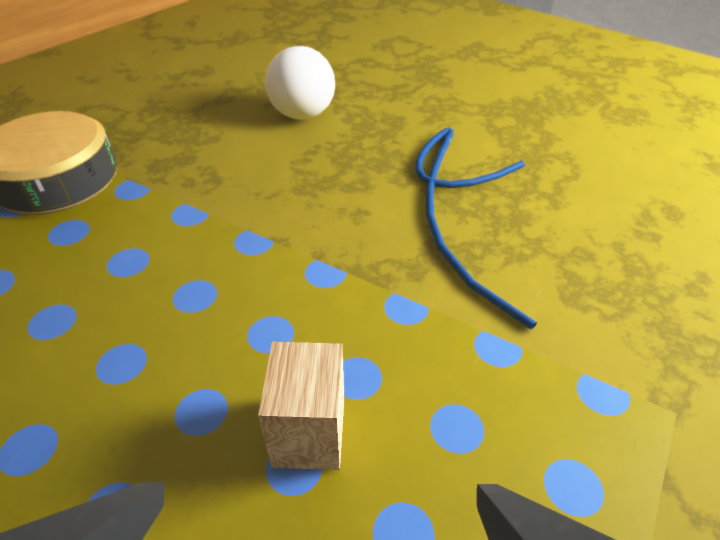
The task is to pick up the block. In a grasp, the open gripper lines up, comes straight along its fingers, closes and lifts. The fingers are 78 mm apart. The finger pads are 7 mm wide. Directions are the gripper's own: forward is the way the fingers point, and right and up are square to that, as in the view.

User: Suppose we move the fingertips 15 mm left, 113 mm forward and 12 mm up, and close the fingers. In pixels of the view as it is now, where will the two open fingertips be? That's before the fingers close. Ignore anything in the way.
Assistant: (221, 365) and (391, 366)

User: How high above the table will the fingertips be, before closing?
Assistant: 29 mm

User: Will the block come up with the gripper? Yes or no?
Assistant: Yes
